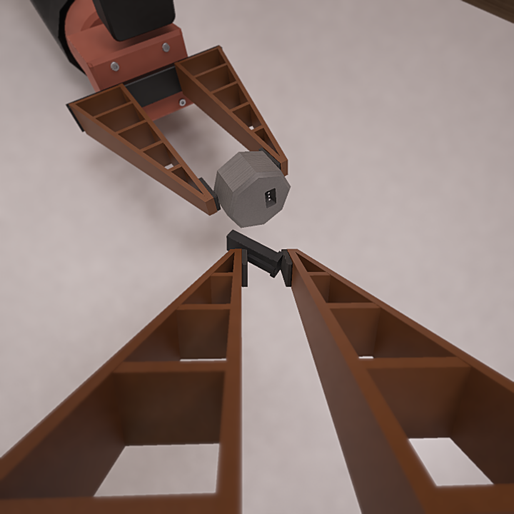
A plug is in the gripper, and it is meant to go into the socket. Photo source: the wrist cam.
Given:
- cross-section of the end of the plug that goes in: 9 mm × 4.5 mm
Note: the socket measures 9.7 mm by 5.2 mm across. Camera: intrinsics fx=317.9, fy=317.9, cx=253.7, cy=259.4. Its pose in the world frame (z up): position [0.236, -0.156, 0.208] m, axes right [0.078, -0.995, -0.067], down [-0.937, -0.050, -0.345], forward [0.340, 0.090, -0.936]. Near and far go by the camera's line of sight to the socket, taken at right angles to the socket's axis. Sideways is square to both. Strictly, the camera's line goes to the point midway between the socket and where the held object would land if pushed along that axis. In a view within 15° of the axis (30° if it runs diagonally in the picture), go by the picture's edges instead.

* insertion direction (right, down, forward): [-0.47, -0.70, 0.54]
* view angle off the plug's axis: 68°
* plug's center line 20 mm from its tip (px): (272, 262)
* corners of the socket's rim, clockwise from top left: (264, 192), (275, 187), (276, 203), (266, 208)
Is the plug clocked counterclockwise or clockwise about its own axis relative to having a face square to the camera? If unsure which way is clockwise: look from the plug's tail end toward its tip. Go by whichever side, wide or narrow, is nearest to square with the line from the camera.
clockwise
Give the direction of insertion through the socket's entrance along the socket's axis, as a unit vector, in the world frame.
[0.80, 0.55, -0.23]
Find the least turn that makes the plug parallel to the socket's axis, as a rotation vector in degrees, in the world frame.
[-11, 4, -28]
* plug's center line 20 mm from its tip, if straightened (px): (252, 276)
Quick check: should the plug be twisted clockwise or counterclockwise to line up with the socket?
counterclockwise
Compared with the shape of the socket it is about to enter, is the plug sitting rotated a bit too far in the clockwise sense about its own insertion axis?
Yes
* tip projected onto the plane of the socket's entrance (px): (216, 219)
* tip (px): (229, 239)
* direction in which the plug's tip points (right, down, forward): [-0.85, -0.45, 0.28]
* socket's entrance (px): (270, 198)
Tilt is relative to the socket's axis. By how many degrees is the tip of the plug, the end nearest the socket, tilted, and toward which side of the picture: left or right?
26° to the left
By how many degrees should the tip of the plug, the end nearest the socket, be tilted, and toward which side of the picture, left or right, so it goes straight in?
26° to the right
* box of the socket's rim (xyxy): [264, 187, 276, 208]
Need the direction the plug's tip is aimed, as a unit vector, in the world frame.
[0.45, 0.89, -0.05]
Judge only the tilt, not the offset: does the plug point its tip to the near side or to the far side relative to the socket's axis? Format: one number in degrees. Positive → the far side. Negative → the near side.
-17
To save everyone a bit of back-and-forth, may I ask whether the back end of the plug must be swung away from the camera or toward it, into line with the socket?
Toward
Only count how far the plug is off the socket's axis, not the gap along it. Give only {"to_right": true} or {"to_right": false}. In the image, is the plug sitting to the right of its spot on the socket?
{"to_right": false}
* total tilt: 30°
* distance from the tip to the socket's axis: 26.0 mm
